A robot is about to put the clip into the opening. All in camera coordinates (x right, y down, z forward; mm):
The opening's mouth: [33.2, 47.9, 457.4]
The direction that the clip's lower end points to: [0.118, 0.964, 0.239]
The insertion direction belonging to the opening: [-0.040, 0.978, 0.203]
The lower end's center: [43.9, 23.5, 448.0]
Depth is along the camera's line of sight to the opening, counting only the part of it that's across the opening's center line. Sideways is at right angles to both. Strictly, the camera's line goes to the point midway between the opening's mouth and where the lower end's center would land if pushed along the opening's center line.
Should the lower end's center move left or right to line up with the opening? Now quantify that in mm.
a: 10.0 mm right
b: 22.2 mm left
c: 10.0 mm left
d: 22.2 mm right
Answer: c

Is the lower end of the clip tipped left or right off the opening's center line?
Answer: right

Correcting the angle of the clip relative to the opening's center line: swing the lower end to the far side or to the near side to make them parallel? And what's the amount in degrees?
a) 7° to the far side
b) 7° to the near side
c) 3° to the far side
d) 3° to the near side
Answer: d

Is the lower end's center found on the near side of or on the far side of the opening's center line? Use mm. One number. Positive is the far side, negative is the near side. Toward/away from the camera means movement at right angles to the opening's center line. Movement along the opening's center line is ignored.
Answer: -3.3
